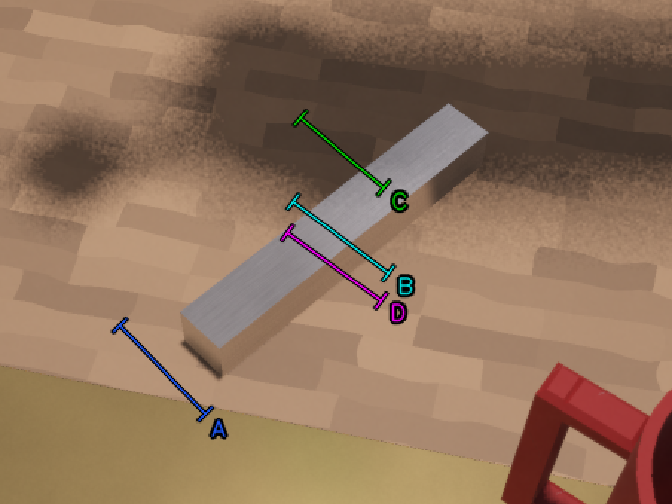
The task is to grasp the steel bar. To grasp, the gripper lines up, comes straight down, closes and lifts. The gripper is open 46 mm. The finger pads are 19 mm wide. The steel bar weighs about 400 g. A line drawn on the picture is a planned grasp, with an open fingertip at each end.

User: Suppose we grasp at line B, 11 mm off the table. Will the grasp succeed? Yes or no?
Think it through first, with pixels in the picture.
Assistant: Open fingertips: (293, 201) and (388, 273)
Way in: clear.
The fingers overlap it by 9 mm from their tips.
Width at the pads: 20 mm
Once gripped, the pads press on it head-on.
Weight: about 400 g
Center of mass: (341, 233), 2 mm horizontally from the middle of where it's gripped
The pads can hold that.
Answer: Yes
